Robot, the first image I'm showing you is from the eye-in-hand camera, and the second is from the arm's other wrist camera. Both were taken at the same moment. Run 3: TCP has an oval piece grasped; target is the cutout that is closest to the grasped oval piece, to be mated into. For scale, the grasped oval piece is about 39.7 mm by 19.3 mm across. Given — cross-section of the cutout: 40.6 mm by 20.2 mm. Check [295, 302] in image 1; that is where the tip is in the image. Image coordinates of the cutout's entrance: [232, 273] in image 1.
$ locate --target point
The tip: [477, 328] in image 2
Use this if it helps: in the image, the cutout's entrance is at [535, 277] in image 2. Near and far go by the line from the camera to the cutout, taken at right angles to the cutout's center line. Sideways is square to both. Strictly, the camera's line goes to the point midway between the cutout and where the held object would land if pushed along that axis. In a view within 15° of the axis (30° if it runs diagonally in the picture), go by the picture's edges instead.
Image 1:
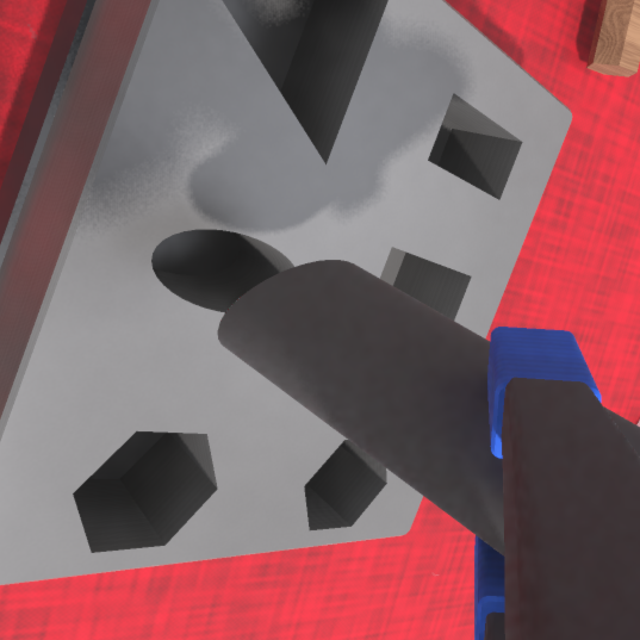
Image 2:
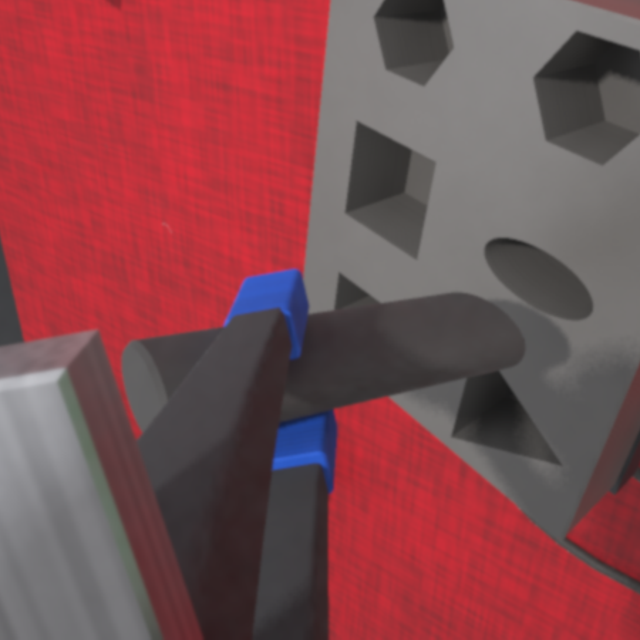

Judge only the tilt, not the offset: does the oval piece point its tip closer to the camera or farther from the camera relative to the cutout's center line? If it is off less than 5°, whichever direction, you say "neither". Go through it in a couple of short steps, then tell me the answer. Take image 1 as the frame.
Tip at [295, 302]
30 mm back along its center line: [403, 372]
If it were straight, that would be at [384, 355]
The difference has a component of 29.9 px farther from the camera
At about 3.7 px/mm, that's 29.9 / 3.7 = 8.1 mm
Its tail end leans asin(8.1 / 30) = 16° that way, so its tip points closer to the camera
=> Closer

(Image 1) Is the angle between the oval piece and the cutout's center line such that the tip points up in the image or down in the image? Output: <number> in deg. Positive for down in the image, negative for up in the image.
-1

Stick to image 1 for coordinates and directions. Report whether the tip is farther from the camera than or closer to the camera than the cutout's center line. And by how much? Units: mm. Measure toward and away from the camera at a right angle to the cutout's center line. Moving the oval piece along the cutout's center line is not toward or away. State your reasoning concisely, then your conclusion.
Image 1: tip at [295, 302], cutout at [232, 273]
Image 2: tip at [477, 328], cutout at [535, 277]
Let g be the gap along the axis, d the offset away from image 1's camera, and s the offset downward in image 1
s ≈ -1.8 mm
In image 1 it looks 13.6 mm out along the axis: 0.52 g + 0.85 d + 0.01 s = 13.6
In image 2 it looks 4.3 mm across the axis (down is positive): -0.94 d - 0.34 s = 4.3
Solving: g = 32.6 mm, d = -3.9 mm
=> 3.9 mm closer

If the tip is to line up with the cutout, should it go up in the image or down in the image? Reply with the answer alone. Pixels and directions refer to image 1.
Down

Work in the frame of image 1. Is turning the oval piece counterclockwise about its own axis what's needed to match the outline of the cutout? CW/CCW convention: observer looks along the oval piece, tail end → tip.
No

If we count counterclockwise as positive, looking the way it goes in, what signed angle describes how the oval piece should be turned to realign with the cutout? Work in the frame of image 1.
-22°
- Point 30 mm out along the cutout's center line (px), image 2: [476, 311]
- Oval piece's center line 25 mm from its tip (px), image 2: [403, 342]
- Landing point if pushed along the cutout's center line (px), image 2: [542, 290]
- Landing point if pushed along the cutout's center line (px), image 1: [224, 260]

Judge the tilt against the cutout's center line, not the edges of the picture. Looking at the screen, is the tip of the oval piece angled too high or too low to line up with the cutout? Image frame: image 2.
Too low
